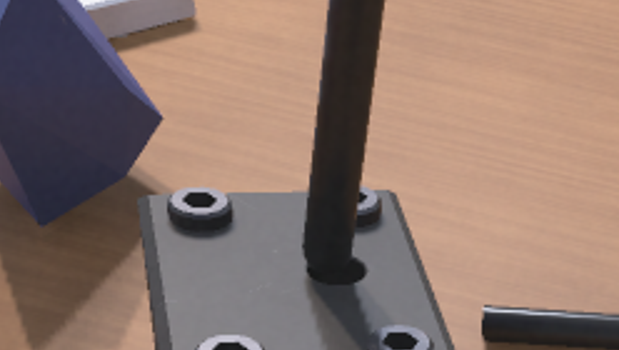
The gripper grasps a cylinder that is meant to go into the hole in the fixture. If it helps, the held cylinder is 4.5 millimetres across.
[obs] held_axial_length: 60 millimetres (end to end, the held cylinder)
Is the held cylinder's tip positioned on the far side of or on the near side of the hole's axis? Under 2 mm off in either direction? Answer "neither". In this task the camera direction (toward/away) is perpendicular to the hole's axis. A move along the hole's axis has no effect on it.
neither
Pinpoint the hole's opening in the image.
(336, 269)
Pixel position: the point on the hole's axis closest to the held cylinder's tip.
(336, 267)
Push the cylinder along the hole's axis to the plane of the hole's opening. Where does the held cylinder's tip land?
(324, 271)
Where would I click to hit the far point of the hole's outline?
(336, 254)
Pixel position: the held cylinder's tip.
(324, 269)
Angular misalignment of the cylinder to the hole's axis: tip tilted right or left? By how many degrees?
left, 7 degrees
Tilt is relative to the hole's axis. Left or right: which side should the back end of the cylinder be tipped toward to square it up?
Left
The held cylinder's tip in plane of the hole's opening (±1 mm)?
yes
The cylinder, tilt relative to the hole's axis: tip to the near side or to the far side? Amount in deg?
far side, 2 degrees
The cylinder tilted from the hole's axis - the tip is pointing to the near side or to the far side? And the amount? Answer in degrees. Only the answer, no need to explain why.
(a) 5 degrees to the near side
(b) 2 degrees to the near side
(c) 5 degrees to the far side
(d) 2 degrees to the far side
d
